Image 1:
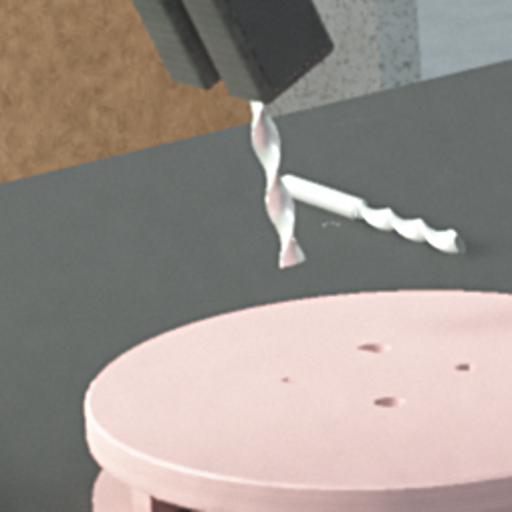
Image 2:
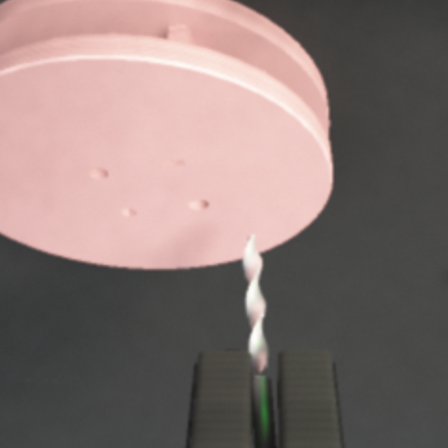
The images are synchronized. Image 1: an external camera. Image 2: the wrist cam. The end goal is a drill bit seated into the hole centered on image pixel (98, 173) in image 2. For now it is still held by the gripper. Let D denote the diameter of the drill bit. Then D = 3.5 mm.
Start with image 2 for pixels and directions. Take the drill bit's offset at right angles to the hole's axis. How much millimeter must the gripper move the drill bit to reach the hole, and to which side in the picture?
29.4 mm to the left

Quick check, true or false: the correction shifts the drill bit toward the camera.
True

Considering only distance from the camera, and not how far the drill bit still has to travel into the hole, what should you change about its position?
Move it closer to the camera

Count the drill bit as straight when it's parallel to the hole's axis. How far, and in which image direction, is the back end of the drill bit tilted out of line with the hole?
3° to the right

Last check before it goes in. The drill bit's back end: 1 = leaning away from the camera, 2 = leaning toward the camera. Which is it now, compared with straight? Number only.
2

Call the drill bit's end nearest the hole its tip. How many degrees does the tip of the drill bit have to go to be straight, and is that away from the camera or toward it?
7°, toward the camera

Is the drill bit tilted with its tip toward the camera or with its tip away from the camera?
It's tilted 7° with its tip away from the camera.
